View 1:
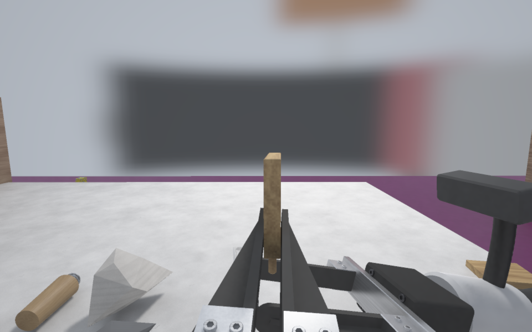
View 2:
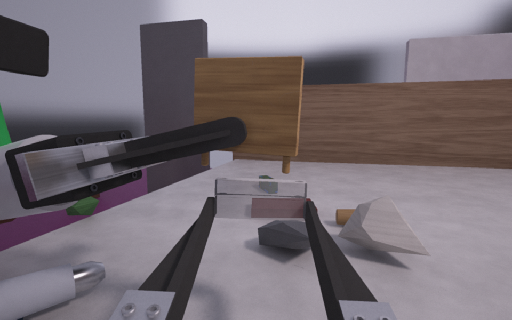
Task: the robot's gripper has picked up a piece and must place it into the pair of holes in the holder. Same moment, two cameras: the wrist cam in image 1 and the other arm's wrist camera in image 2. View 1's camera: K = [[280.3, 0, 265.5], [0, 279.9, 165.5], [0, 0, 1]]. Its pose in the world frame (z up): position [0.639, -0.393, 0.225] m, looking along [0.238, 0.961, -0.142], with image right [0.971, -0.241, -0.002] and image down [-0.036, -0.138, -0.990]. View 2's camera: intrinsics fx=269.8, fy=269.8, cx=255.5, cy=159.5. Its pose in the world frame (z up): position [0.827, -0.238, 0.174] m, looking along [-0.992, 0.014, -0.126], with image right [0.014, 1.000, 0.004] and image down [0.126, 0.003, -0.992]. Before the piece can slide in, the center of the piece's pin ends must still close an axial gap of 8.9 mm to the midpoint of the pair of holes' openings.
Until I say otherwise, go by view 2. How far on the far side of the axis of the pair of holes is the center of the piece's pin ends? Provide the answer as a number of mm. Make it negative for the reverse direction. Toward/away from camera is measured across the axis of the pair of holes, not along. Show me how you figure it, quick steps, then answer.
View 2: leading end at (243, 169), pair of holes at (261, 179)
View 1: leading end at (273, 253), pair of holes at (243, 263)
Let g be the gap along the axis, d the offset away from view 2's camera, and s the offset to the right in view 2
s ≈ -10.4 mm
In view 2 it looks 5.5 mm out along the axis: 0.98 g + 0.19 d + 0.01 s = 5.5
In view 1 it looks 17.6 mm across the axis (right is positive): -0.99 d - 0.15 s = 17.6
Solving: g = 8.9 mm, d = -16.2 mm
Answer: -16.2

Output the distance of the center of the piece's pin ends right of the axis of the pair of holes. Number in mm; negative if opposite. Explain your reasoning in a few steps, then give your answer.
Leading end at (243, 169), pair of holes at (261, 179)
Gap along the axis ≈ 8.9 mm
Pushed straight in, it lands at (242, 185)
Its miss has a component of 17.8 px left
Scale that way ≈ 1.72 px/mm
Offset = 17.8 / 1.72 = 10.3 mm
Answer: -10.3

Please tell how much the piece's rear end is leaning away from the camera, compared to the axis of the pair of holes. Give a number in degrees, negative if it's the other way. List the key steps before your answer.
If it were straight, the piece would be seen about 81° from end-on
It's seen about 80° from end-on
Its rear end leans 81 - 80 = 1° towards the camera, so its leading end points away from the camera
Answer: -1

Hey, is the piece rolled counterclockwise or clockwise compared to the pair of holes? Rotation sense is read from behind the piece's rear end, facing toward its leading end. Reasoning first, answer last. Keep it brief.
Across its leading end, its midline runs from (201, 165) to (289, 173)
Matched to the pair of holes, that would run from (197, 166) to (289, 171)
So it's rolled about 15° clockwise
Answer: Clockwise
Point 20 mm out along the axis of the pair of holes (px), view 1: (243, 232)
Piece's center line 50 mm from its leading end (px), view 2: (247, 75)
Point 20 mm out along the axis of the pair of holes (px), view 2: (262, 147)
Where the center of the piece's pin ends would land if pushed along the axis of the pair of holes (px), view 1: (273, 268)
